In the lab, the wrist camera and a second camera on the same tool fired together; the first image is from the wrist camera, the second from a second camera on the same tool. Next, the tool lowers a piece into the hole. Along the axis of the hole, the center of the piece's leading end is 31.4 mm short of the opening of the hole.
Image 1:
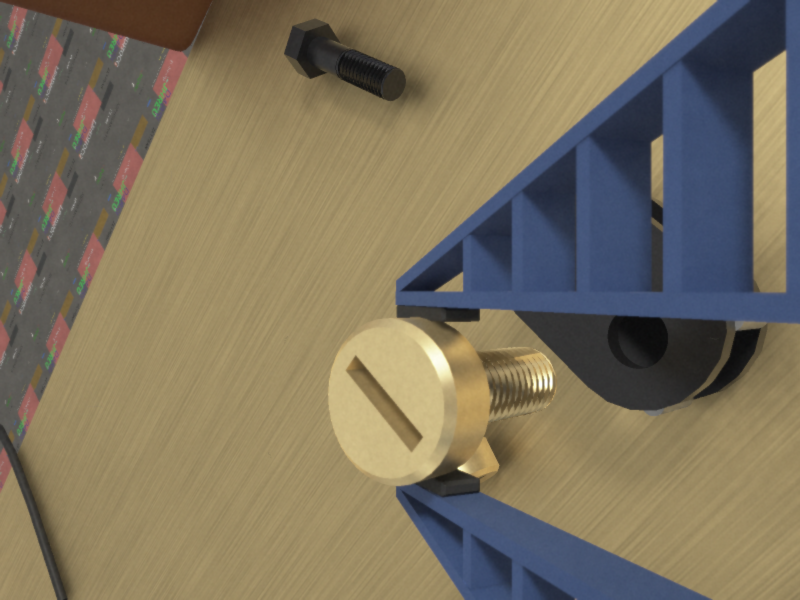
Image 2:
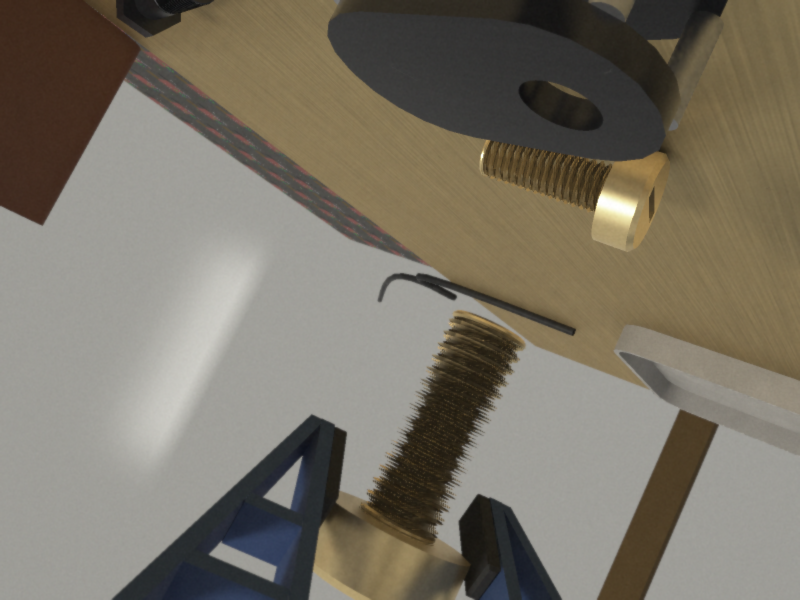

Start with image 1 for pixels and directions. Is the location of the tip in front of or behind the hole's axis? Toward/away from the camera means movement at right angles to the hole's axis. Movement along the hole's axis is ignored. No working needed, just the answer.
behind

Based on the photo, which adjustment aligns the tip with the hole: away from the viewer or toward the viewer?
toward

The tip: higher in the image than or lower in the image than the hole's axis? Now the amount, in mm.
lower, 5.3 mm

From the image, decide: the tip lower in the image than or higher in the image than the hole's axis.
lower

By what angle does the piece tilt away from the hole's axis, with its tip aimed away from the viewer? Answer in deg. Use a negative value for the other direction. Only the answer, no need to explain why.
2

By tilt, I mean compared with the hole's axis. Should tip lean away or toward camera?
toward
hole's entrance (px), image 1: (637, 337)
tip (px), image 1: (528, 379)
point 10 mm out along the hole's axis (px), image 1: (615, 339)
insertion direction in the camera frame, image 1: [0.65, 0.01, 0.76]
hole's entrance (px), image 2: (560, 106)
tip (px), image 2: (490, 327)
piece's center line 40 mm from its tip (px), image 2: (367, 586)
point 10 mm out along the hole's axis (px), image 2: (530, 168)
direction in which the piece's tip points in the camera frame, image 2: [0.44, -0.89, 0.15]
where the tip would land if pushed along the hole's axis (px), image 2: (579, 139)
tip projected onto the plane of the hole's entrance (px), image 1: (606, 367)
